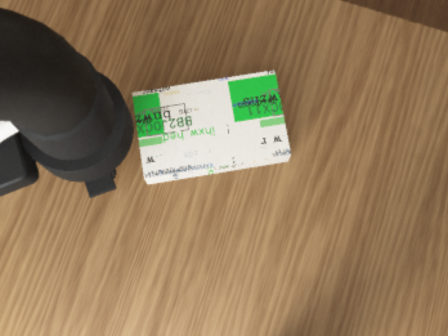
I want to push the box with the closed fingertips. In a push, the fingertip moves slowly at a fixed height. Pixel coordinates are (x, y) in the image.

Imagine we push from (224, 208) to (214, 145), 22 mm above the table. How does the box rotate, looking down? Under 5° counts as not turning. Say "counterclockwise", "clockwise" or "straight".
straight
